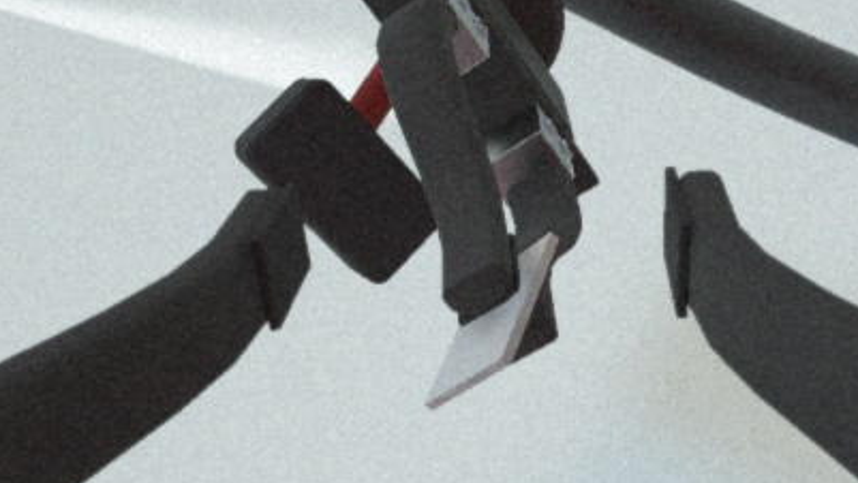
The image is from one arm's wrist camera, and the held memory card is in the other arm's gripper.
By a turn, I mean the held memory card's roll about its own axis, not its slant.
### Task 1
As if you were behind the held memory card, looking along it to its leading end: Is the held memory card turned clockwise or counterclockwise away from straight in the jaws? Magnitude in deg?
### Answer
clockwise, 17 degrees
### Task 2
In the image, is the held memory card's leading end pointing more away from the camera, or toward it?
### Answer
toward
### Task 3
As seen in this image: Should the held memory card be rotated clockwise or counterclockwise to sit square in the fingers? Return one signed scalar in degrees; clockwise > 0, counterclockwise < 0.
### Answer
17
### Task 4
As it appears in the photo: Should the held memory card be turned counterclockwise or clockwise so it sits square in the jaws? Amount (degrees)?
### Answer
clockwise, 17 degrees
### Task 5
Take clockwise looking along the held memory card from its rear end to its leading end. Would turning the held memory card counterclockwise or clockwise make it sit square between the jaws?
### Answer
counterclockwise
